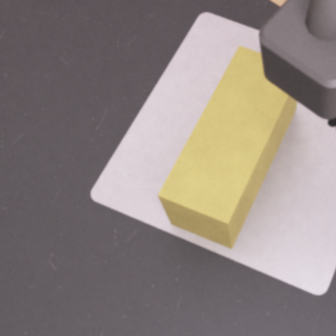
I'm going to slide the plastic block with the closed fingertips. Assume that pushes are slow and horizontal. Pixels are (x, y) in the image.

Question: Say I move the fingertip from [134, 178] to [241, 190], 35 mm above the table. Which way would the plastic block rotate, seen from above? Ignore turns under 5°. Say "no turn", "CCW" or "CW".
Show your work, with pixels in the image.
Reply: In the image, it goes mostly right.
The center of mass is at [235, 147].
The push's line passes below the center of mass.
Pushing right, below the center of mass, turns it counterclockwise.
Answer: CCW
